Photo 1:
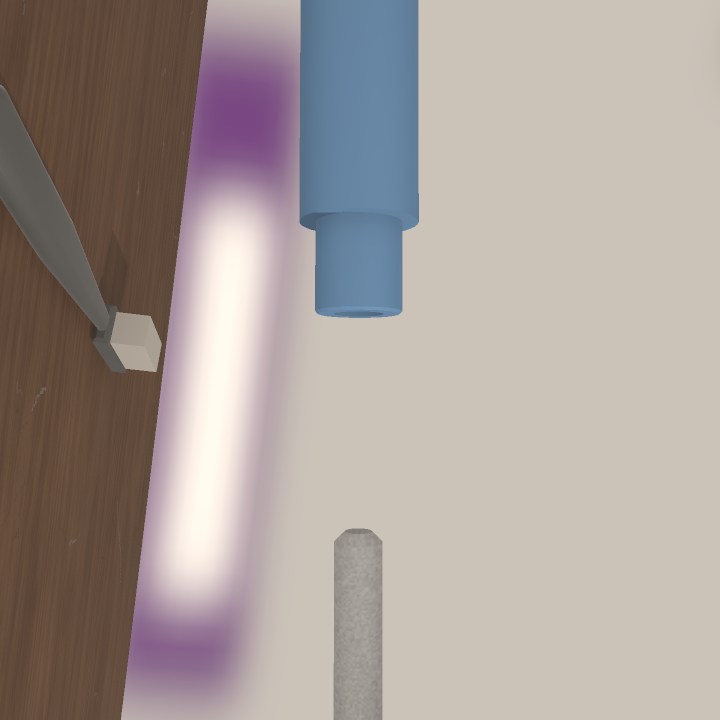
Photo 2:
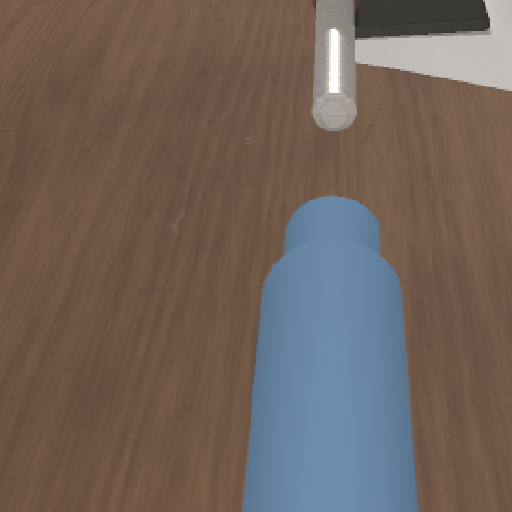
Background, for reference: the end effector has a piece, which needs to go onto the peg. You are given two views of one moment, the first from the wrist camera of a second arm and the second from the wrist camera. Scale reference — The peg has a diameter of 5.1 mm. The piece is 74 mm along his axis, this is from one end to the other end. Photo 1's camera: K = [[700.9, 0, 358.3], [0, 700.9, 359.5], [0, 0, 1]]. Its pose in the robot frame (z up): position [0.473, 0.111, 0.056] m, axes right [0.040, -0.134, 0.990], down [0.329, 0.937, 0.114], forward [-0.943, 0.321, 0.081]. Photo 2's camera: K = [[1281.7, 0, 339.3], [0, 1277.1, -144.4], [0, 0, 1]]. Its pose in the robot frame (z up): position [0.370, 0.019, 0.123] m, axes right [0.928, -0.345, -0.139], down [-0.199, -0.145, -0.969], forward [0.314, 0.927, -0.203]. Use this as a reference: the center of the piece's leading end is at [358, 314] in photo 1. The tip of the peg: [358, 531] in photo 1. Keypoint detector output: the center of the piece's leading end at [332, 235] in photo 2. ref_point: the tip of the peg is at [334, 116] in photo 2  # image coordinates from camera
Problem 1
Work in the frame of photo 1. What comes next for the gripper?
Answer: It's lined up and straight, so guide it straight on.
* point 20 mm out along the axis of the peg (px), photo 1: [358, 342]
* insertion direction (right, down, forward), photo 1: [0.00, 1.00, -0.03]
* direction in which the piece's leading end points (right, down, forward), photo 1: [0.00, 1.00, -0.03]
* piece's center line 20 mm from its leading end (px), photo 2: [331, 378]
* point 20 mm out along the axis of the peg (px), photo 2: [333, 217]
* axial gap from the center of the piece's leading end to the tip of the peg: 23.0 mm
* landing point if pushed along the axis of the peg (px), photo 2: [334, 116]
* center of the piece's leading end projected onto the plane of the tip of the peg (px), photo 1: [358, 531]
